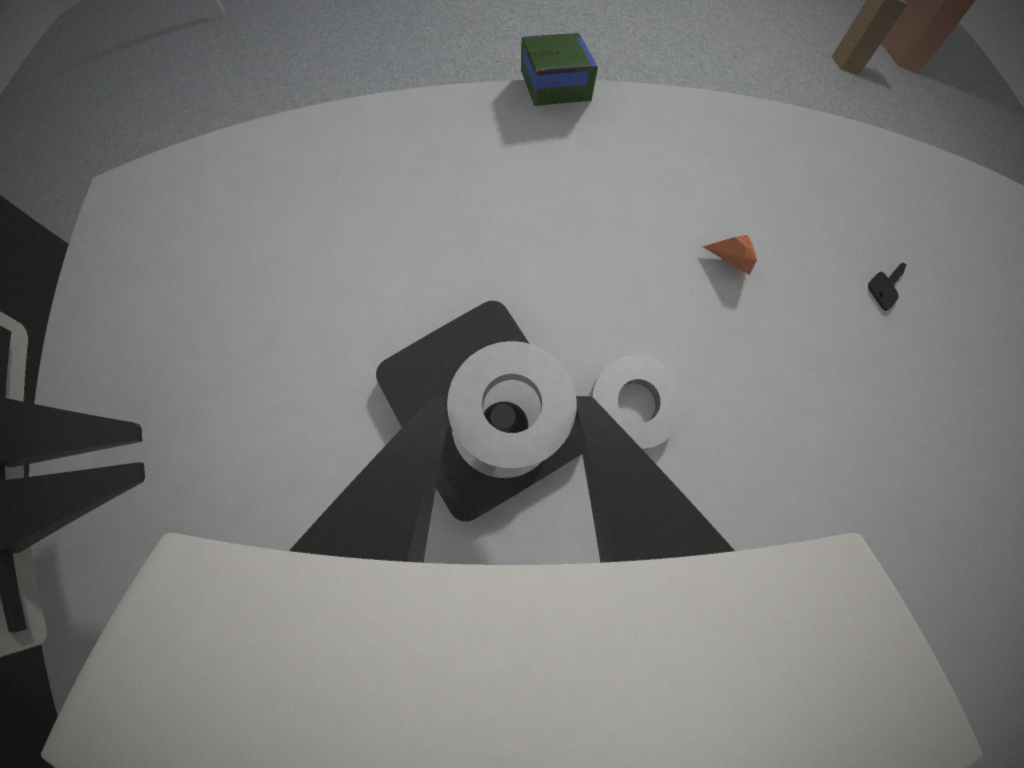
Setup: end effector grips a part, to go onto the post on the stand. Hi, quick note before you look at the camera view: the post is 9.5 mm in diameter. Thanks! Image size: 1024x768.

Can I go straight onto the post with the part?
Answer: Yes. It's lined up and straight, so slide it straight on.
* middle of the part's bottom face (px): (512, 407)
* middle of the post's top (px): (502, 416)
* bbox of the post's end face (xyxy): [490, 404, 515, 428]
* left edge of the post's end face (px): (490, 416)
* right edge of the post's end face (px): (515, 416)
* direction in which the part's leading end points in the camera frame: [0.00, 0.24, 0.97]
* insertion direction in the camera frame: [0.00, 0.23, 0.97]
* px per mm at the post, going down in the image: 2.6
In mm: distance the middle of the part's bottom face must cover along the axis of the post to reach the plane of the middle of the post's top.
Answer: Can't tell exactly from nearly end-on: roughly 0 to 15 mm. A side view would help.
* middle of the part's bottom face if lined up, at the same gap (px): (502, 413)
